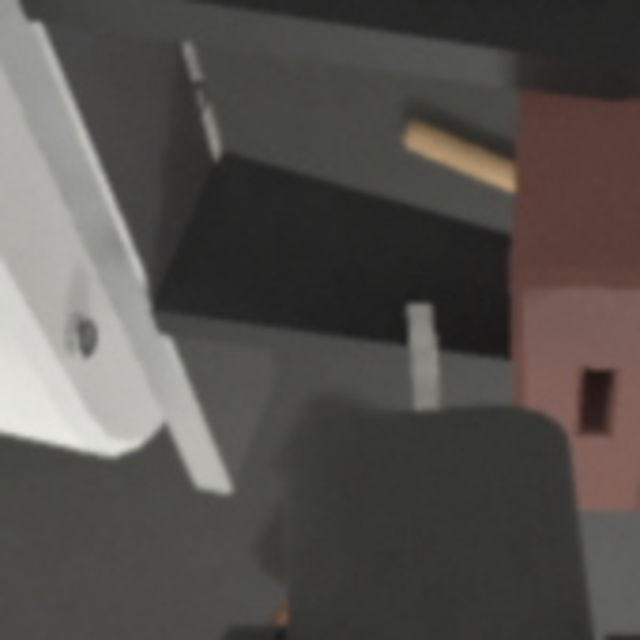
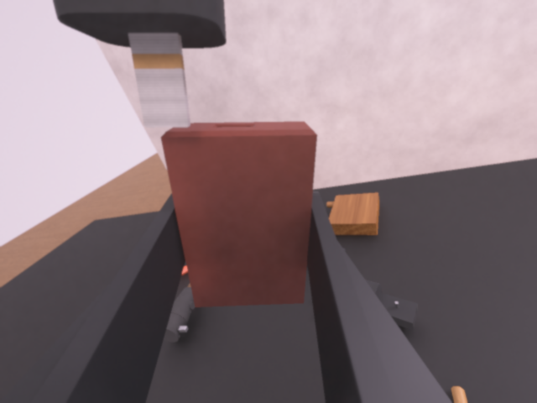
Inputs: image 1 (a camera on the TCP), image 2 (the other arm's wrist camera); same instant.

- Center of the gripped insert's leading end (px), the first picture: [424, 338]
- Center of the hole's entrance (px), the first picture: [596, 404]
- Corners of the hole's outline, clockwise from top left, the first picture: [583, 371], [615, 371], [608, 434], [579, 434]
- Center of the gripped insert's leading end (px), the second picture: [168, 127]
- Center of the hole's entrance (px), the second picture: [234, 125]
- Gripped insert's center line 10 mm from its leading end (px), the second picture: [159, 69]
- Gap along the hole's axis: 2.4 mm
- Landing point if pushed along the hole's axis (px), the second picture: [170, 139]
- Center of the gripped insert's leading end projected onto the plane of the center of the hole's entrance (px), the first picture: [425, 314]
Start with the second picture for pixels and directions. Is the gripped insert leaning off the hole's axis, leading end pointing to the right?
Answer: No
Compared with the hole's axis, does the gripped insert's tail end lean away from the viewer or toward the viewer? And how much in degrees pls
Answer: 7° away
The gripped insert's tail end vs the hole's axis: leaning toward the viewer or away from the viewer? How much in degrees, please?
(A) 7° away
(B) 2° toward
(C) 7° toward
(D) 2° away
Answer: A
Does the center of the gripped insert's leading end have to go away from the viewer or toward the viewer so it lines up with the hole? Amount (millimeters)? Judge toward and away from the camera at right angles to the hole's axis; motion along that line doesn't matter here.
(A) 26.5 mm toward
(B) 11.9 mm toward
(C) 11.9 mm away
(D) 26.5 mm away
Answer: C
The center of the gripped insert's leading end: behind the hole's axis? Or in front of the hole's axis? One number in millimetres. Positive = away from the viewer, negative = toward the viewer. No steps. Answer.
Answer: -11.9
